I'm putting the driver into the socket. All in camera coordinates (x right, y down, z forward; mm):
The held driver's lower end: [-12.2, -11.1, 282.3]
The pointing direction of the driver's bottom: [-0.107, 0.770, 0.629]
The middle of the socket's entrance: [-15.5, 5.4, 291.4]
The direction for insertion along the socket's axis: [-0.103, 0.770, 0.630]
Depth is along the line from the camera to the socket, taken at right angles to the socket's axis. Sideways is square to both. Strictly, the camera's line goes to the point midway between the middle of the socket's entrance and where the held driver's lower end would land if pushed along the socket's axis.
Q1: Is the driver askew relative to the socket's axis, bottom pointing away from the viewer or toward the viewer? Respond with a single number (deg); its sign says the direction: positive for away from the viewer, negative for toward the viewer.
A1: 0

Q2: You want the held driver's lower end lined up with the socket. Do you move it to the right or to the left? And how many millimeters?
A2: left, 1.3 mm

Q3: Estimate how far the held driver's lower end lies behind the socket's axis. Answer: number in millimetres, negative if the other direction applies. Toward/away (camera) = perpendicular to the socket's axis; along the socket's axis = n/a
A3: 3.4

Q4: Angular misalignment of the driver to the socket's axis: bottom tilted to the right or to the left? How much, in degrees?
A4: 0°
